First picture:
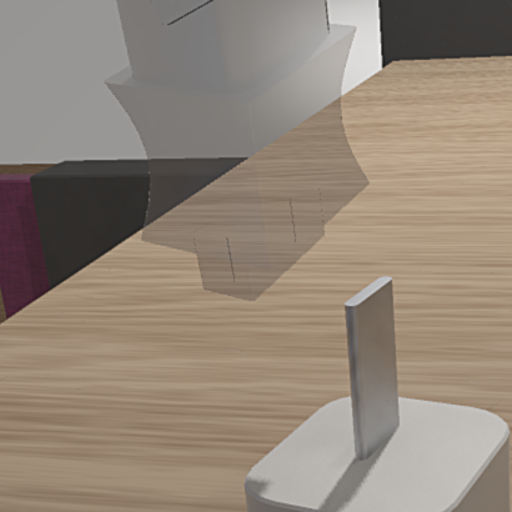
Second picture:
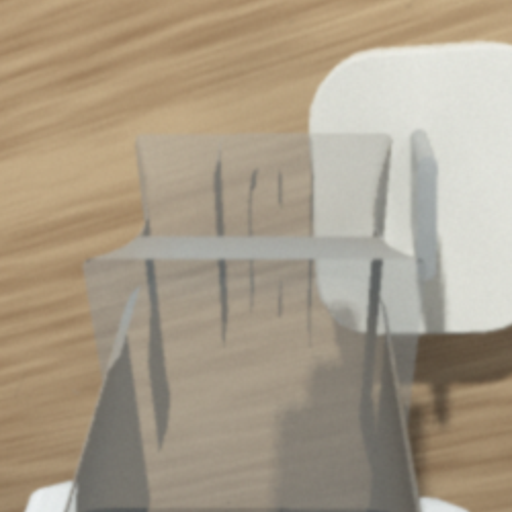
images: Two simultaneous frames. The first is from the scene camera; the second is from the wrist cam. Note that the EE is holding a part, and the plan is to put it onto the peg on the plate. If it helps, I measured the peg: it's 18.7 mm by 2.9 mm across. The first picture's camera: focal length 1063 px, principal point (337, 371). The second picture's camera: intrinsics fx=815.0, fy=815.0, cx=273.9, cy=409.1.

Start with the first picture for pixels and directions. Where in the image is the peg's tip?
(369, 290)

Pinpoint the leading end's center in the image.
(266, 261)

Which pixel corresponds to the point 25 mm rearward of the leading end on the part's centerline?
(249, 152)

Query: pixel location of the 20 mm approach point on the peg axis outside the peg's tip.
(363, 193)

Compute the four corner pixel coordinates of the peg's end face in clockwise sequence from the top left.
(342, 304), (381, 276), (393, 277), (355, 306)

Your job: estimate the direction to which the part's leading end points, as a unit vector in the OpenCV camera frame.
[0.09, 0.80, 0.60]

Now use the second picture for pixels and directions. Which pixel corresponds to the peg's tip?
(427, 220)

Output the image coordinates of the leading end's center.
(267, 230)

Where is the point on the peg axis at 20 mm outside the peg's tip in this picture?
(434, 254)

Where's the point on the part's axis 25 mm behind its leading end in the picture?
(262, 318)

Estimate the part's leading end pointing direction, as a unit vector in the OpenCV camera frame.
[0.01, -0.62, 0.78]

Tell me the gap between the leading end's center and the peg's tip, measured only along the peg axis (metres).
0.004

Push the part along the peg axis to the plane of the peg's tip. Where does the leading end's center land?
(270, 223)

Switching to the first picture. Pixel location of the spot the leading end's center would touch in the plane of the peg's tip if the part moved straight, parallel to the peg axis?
(267, 280)

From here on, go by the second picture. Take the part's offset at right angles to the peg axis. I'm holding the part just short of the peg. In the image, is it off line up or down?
down

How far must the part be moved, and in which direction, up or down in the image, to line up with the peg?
1 mm up

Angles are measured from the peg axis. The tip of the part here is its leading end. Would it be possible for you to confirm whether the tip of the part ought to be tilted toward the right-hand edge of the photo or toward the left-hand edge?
It ought to be tilted toward the right-hand edge.

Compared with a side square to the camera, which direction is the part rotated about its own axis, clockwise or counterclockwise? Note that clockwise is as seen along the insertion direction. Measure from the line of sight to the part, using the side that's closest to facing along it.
Counterclockwise

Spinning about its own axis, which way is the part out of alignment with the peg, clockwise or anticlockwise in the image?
It's out clockwise.

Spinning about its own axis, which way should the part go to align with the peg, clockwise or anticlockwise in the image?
It should go anticlockwise.

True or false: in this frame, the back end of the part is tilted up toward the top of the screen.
False

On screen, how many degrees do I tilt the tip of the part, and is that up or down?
13°, down
